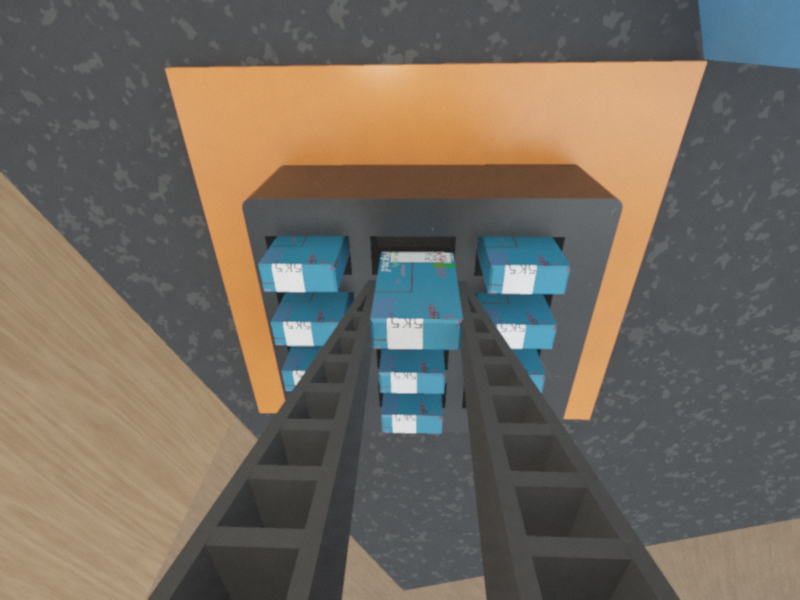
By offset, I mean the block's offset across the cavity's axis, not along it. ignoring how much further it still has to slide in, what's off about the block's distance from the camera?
it's too far
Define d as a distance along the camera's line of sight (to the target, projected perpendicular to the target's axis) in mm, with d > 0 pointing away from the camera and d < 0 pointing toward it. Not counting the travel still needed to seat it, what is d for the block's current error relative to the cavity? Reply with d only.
2
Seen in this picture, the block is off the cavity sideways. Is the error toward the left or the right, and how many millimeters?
Toward the right, 2 mm
